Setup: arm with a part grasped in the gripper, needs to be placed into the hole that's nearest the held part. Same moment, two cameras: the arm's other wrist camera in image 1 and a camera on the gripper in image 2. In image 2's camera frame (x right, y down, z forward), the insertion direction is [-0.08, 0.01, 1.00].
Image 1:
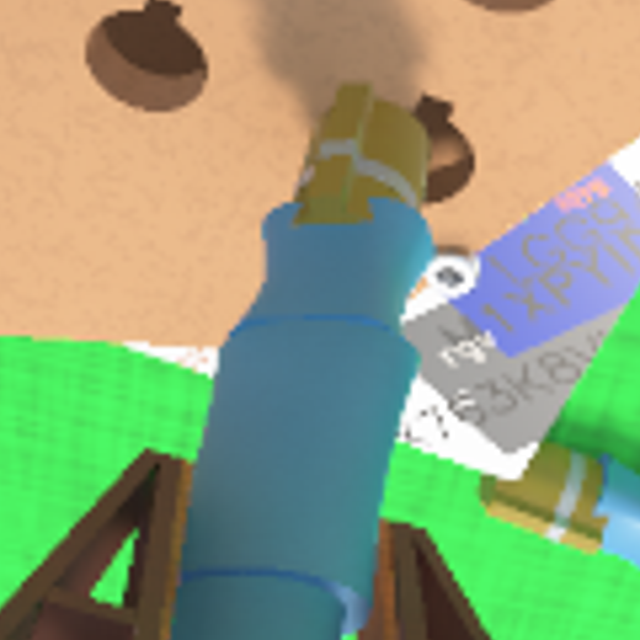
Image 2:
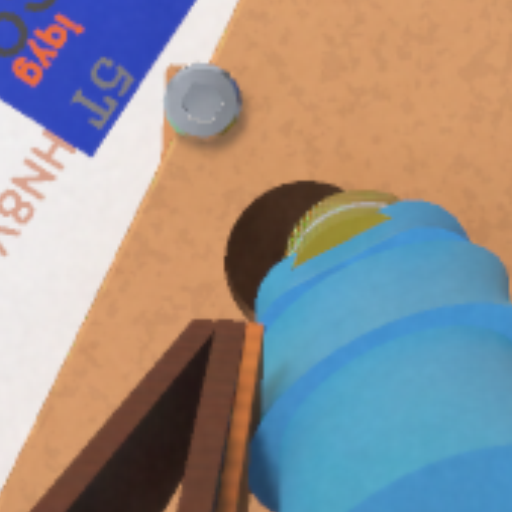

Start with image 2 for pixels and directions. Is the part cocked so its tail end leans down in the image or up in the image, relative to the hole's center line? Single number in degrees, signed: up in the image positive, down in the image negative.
0
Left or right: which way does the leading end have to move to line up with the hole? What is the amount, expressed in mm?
left, 4.7 mm
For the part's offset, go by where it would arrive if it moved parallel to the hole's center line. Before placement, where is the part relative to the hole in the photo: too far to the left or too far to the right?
It's too far to the right.
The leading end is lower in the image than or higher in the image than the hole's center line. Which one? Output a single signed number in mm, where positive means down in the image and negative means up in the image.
0.5
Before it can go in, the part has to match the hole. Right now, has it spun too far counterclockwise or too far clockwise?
counterclockwise
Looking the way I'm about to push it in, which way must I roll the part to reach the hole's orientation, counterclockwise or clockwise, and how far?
Clockwise, 30°.
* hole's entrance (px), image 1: (412, 157)
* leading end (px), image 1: (372, 142)
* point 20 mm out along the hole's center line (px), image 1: (384, 282)
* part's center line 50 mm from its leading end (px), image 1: (282, 495)
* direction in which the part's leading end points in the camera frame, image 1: [0.18, -0.64, 0.75]
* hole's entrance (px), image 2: (306, 261)
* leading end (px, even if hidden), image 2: (362, 266)
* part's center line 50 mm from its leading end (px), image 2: (392, 375)
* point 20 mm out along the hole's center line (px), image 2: (310, 298)
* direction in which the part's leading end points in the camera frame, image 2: [-0.08, 0.01, 1.00]
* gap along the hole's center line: 0.2 mm
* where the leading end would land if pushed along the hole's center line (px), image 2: (361, 266)
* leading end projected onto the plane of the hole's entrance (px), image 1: (372, 142)
